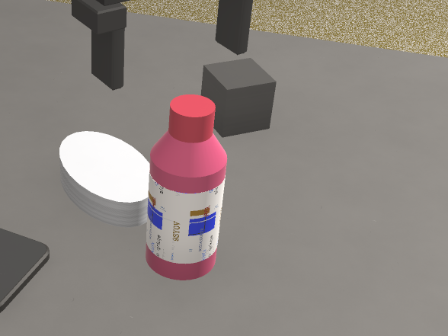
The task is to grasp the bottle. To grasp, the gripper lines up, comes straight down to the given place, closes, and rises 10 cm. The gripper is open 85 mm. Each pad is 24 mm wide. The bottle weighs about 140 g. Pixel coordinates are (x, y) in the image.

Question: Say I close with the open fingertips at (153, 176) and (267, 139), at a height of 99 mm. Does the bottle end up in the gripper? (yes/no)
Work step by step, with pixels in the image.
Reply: Way in: clear.
The fingers overlap it by 23 mm from their tips.
They meet a corner or a slope.
That's too steep for friction to hold.
Answer: no
